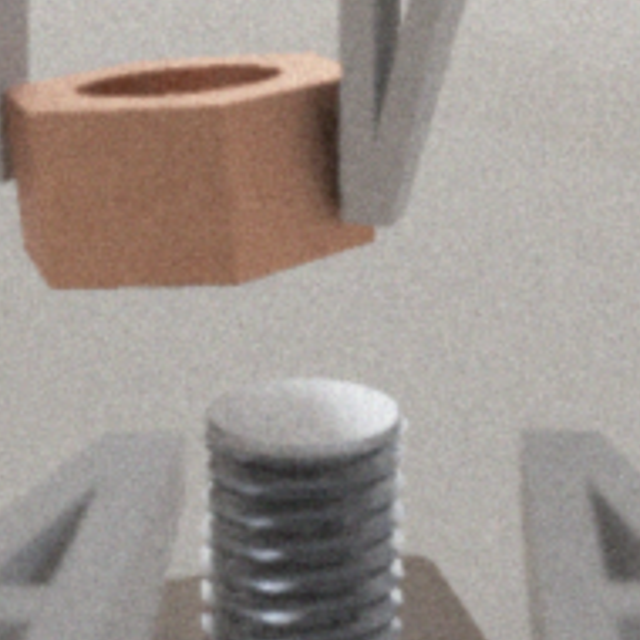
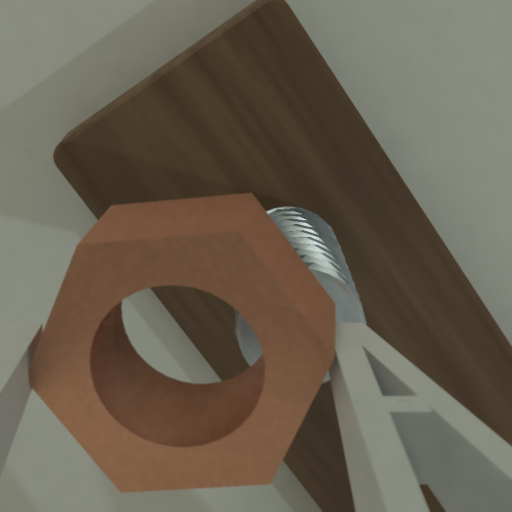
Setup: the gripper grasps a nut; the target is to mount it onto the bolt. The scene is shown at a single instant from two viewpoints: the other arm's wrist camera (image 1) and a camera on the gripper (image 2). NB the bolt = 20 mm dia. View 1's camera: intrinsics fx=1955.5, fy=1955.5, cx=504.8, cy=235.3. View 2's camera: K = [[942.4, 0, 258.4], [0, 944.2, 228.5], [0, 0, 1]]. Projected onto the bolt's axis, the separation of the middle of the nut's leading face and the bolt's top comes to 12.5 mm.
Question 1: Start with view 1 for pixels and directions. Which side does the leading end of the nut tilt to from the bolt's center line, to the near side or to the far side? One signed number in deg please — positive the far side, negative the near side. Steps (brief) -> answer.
Leading end at (197, 247)
10 mm back along its center line: (186, 150)
If it were straight, that would be at (197, 150)
The difference has a component of 1.1 px to the far side
At about 2.27 px/mm, that's 1.1 / 2.27 = 0.5 mm
Its tail end leans asin(0.5 / 10) = 3° that way, so its leading end points to the near side
Answer: -3
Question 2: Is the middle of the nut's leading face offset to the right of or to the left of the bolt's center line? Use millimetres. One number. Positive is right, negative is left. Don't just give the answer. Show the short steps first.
Leading end at (197, 247), bolt at (304, 410)
Gap along the axis ≈ 12.5 mm
Pushed straight on, it lands at (197, 365)
Its miss has a component of 106.7 px left
Scale that way ≈ 10.14 px/mm
Offset = 106.7 / 10.14 = 10.5 mm
Answer: -10.5
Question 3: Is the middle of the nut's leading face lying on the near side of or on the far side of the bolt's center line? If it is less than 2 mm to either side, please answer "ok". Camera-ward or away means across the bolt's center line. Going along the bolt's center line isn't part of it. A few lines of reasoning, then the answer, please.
View 1: leading end at (197, 247), bolt at (304, 410)
View 2: leading end at (197, 313), bolt at (301, 331)
Let g be the gap along the axis, d the offset away from view 1's camera, and s the offset to the right in view 1
s ≈ -10.5 mm
In view 1 it looks 16.3 mm out along the axis: 0.94 g + 0.35 d + 0.01 s = 16.3
In view 2 it looks -4.8 mm out along the axis: 0.4 g - 0.89 d - 0.2 s = -4.8
Solving: g = 12.5 mm, d = 13.4 mm
Answer: far side
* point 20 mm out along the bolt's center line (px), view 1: (306, 209)
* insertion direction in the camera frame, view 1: [-0.04, 0.96, 0.26]
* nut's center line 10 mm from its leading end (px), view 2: (186, 344)
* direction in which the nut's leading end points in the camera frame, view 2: [0.08, -0.29, 0.95]
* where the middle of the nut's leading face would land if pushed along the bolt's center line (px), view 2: (200, 280)
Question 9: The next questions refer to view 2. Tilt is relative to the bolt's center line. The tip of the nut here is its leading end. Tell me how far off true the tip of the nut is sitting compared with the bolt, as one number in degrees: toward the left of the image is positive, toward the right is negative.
-6°
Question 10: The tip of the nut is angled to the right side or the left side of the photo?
It is angled to the right side.
